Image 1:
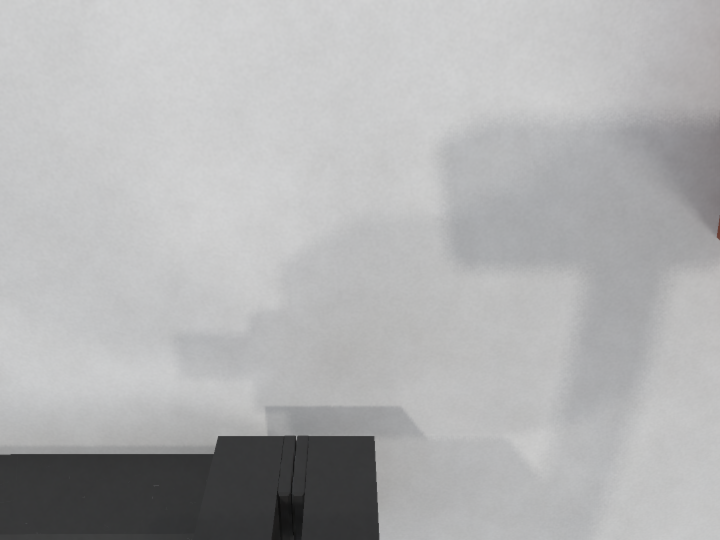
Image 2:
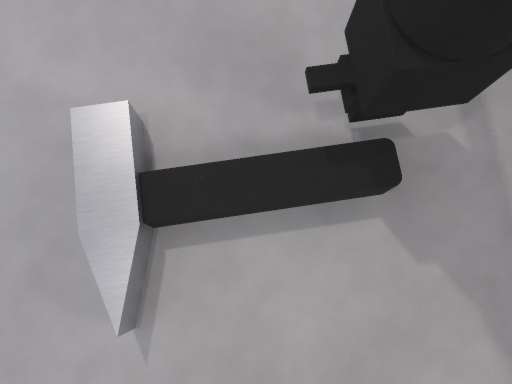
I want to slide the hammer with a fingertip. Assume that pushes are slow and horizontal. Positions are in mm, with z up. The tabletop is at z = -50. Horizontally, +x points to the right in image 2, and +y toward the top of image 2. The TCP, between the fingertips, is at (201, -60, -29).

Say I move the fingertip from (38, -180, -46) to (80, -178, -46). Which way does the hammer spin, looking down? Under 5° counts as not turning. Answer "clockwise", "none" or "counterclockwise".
counterclockwise
